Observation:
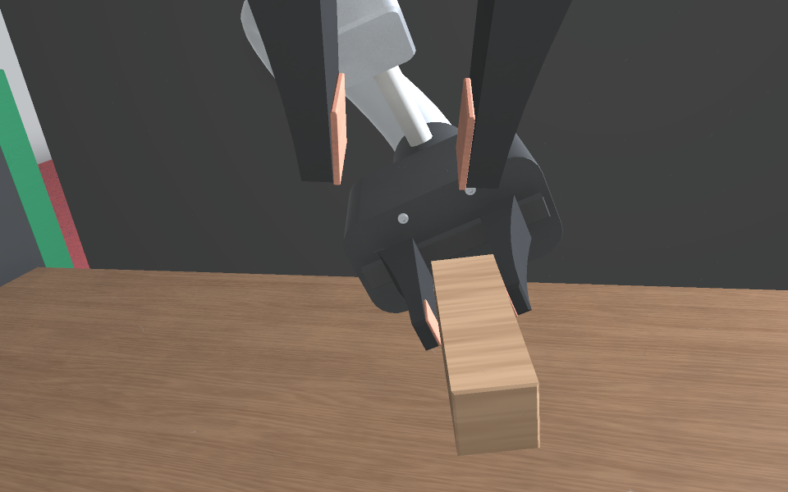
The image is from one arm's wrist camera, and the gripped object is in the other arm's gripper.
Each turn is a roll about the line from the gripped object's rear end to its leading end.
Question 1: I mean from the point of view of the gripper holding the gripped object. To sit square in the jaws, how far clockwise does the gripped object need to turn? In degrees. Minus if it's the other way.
+18.0
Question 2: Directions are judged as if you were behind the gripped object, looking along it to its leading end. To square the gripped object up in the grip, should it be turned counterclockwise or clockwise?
clockwise
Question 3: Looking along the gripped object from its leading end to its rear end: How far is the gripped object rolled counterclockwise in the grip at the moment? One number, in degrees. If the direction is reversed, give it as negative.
-18.0
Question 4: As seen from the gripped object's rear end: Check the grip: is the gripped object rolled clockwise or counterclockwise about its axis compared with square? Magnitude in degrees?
18.0 degrees counterclockwise
